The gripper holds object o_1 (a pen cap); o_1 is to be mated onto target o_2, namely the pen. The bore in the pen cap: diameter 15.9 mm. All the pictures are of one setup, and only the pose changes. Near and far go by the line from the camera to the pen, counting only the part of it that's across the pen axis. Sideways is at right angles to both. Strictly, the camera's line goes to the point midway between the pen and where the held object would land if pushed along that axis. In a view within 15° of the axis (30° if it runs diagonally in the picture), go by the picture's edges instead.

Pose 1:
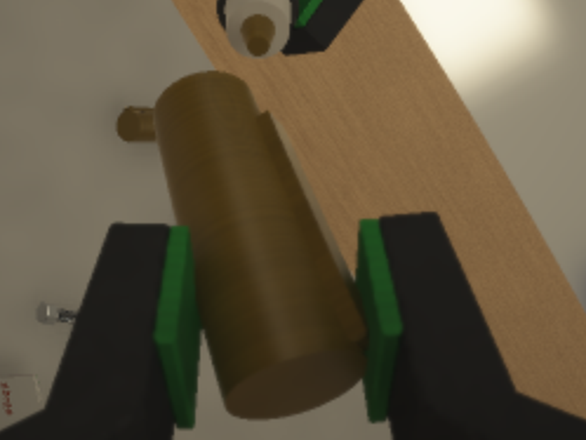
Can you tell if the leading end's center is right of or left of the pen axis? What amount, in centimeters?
left, 0.93 cm
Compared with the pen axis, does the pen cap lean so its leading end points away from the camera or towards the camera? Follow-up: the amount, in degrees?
towards, 9°
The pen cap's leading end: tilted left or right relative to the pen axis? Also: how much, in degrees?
left, 16°
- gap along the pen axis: 1.55 cm

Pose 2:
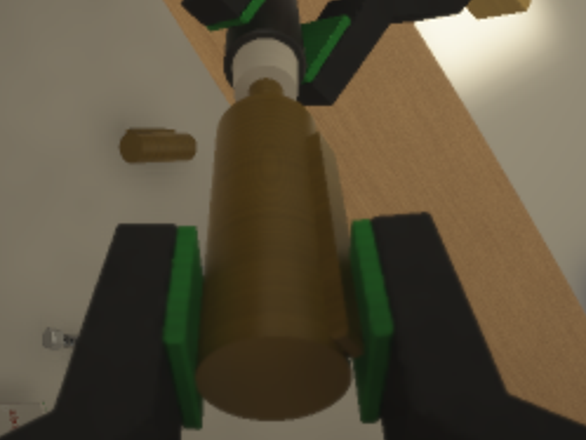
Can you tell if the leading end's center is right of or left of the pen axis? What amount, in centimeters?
0.00 cm
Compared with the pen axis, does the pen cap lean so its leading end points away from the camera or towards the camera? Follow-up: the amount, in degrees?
0°
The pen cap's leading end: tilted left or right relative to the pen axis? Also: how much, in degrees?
0°
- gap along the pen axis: 0.83 cm

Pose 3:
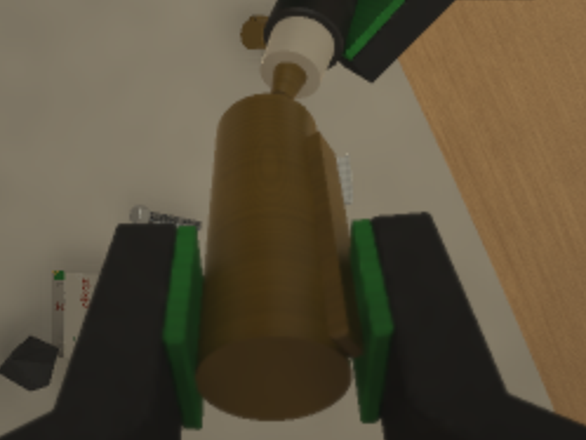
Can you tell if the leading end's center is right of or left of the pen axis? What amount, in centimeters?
right, 0.01 cm
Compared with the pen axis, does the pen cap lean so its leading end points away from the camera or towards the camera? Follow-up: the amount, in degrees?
away, 17°
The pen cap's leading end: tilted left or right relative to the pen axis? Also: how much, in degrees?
left, 12°
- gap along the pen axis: 1.27 cm

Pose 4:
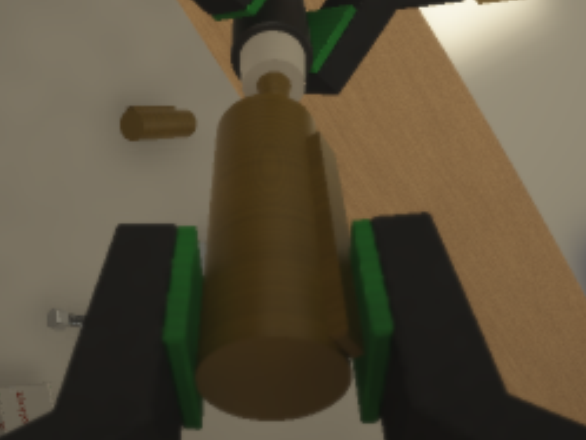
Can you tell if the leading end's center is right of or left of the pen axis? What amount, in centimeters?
left, 0.18 cm
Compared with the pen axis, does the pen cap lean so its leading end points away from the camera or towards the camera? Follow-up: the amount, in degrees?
away, 3°
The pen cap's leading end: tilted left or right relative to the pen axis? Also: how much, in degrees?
0°
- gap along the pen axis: 0.98 cm

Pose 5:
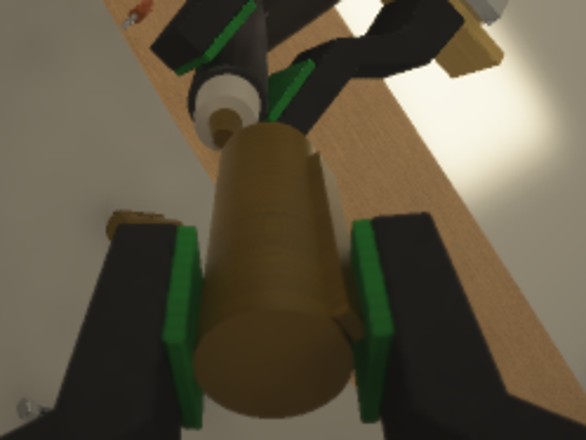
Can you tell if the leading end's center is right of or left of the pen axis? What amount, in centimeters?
right, 0.90 cm
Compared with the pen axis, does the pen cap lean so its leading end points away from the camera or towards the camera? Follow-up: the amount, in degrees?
0°
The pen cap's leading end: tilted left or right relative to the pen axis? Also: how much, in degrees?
0°
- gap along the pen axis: 0.72 cm

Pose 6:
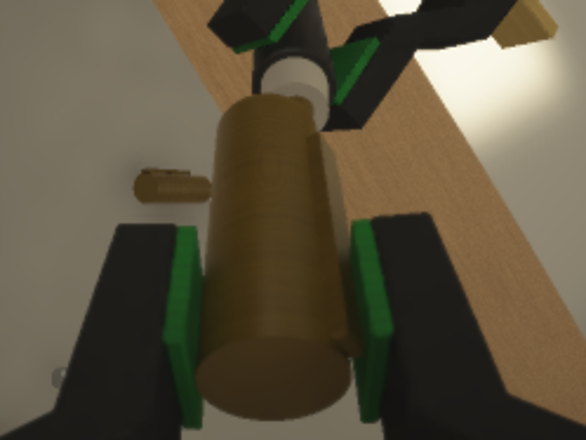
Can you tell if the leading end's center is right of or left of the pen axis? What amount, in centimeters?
left, 0.58 cm
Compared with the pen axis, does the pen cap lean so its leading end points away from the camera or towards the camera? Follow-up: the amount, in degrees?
towards, 5°
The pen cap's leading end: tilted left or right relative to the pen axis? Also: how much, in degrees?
left, 1°
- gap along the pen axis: 0.32 cm

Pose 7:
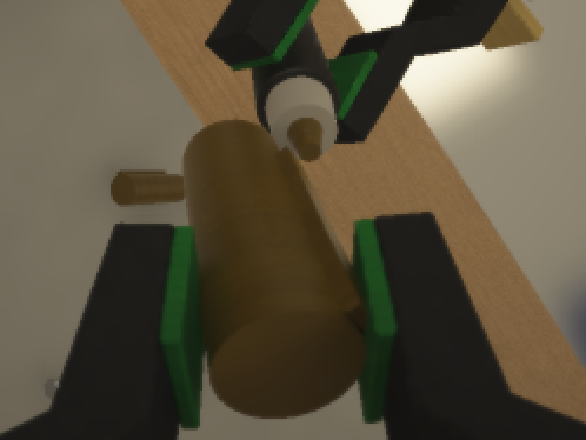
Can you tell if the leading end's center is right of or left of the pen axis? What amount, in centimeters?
left, 1.50 cm
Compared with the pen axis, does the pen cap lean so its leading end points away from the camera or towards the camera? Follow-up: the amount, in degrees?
away, 5°
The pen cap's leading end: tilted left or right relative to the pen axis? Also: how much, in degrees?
left, 6°
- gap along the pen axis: 0.14 cm

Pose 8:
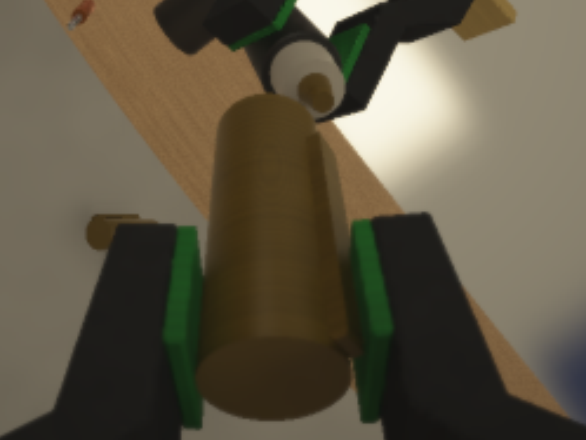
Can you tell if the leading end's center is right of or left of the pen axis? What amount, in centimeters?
left, 1.25 cm
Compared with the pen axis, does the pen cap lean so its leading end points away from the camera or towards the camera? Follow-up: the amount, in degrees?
towards, 5°
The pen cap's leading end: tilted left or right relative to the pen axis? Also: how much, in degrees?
right, 12°
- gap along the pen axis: 0.52 cm
